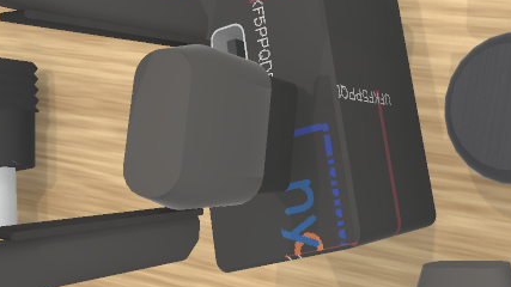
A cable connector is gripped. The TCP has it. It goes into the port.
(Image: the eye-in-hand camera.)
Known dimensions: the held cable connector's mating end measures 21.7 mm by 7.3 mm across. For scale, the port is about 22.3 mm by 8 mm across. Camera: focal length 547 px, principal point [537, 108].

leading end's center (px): [276, 136]
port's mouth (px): [233, 78]
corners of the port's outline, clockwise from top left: [211, 33], [241, 23], [255, 125], [224, 134]
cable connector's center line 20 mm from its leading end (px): [206, 127]
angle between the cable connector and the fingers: 19 deg
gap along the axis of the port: 2.8 mm
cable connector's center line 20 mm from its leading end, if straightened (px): [186, 132]
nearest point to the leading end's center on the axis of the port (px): [222, 76]
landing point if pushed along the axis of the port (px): [286, 136]
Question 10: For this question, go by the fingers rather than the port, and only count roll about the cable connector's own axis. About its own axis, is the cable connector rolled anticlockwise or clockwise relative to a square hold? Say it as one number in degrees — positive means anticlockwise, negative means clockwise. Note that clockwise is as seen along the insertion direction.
-1
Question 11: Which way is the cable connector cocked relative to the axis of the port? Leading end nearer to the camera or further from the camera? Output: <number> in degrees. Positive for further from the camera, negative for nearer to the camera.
+10
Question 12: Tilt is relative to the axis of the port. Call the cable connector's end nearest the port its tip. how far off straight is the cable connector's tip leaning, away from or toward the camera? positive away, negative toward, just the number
+10°
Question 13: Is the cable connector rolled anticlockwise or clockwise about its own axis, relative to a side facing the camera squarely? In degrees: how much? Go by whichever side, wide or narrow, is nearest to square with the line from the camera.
5 deg anticlockwise
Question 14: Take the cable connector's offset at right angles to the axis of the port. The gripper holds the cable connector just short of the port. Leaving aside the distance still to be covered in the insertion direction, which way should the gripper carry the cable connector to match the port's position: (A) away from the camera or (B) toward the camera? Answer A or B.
A
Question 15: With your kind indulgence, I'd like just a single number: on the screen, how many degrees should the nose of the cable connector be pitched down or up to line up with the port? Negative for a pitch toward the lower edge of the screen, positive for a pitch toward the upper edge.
+3°
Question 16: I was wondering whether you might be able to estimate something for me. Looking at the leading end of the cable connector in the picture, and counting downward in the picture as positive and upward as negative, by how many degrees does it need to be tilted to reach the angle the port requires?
-3°
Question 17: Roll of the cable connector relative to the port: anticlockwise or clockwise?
clockwise
